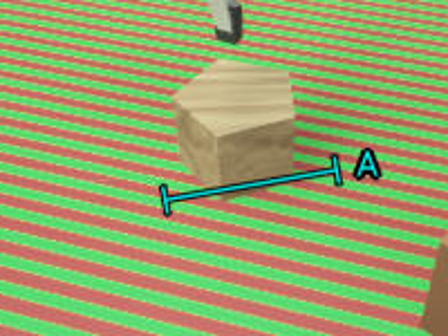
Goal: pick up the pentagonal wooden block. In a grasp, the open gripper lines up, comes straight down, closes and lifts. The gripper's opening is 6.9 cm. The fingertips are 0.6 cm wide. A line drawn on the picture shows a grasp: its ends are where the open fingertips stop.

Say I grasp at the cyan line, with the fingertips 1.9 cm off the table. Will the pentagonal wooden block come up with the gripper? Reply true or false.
false
